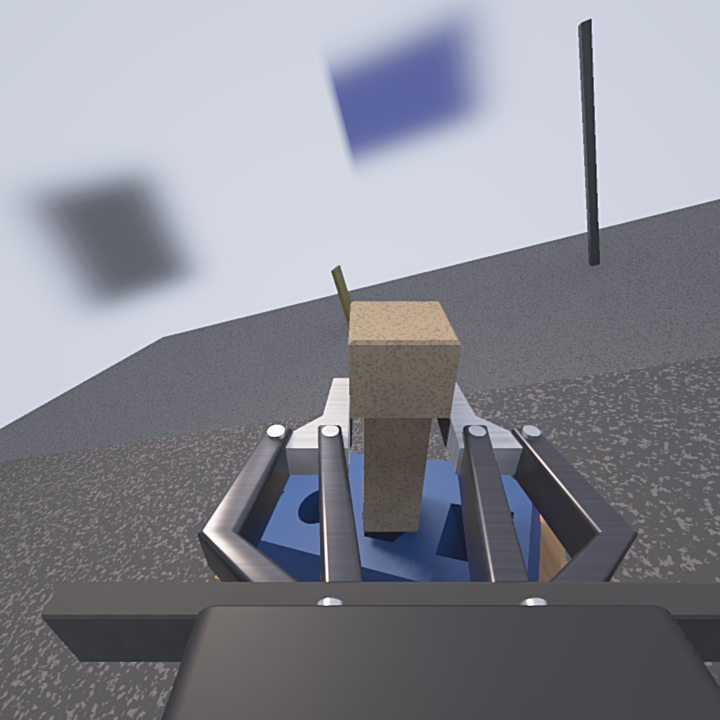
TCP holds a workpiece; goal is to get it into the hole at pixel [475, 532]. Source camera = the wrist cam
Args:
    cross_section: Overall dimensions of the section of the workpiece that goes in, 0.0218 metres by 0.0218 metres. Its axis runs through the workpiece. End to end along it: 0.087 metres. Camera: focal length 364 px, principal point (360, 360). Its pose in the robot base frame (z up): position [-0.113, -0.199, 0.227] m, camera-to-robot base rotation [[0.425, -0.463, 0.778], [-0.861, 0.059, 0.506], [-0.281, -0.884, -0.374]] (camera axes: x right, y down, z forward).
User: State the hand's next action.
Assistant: Tilt the workpiece's tail end 16 degrees left and 9 degrees away from the camera, pivoting on its bottom. Turn it 25 degrees clockwise, as seen from its tail end. Move the workpiece 31 mm right and 18 mm toward the camera. Then slide it straight in.
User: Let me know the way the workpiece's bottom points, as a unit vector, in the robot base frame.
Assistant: [-0.01, 0.31, -0.95]
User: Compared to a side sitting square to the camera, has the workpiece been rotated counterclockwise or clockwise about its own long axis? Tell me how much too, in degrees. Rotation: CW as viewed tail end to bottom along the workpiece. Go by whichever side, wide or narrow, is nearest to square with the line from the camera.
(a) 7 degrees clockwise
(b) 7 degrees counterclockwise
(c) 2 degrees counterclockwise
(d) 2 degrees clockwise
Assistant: b
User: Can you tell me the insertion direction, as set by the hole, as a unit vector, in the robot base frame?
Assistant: [0.00, 0.00, -1.00]
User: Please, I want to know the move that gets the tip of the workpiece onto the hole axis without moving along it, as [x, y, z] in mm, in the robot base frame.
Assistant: [-1.1, -35.7, 0.0]
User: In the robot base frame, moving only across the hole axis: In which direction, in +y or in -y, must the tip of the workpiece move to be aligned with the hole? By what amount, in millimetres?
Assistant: -y, 36 mm
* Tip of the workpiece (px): (388, 507)
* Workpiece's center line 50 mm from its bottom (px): (394, 415)
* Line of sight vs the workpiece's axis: 38 degrees
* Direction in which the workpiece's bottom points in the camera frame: [0.00, 0.86, 0.51]
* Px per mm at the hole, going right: 2.7
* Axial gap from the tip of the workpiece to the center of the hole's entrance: 5 mm
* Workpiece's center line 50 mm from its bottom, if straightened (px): (354, 409)
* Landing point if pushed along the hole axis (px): (391, 515)
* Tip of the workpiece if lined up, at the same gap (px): (473, 524)
